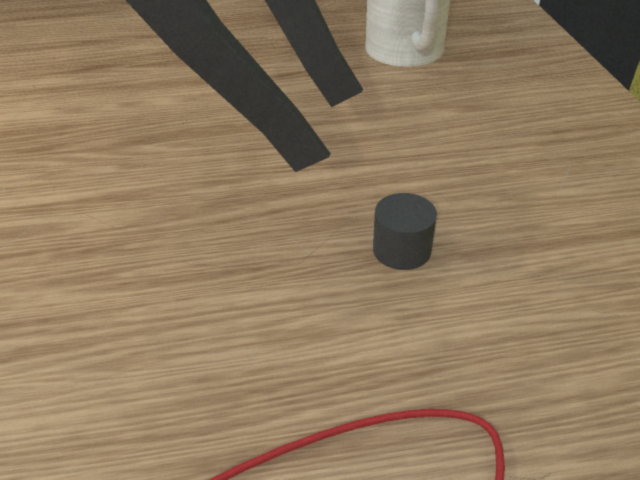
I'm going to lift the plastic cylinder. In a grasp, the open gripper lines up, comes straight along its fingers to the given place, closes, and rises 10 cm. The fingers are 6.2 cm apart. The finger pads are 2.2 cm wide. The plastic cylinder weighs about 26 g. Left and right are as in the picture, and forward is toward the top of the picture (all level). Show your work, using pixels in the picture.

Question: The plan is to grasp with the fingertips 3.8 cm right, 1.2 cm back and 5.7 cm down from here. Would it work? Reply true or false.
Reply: Open fingertips: (384, 256) and (406, 190)
Their height above the table: 2.0 cm
Way in: clear.
The fingers overlap it by 1.5 cm from their tips.
Width at the pads: 3.4 cm
Once gripped, the pads press on it head-on.
Weight: about 26 g
Center of mass: (403, 231)
The pads can hold that.
Answer: true
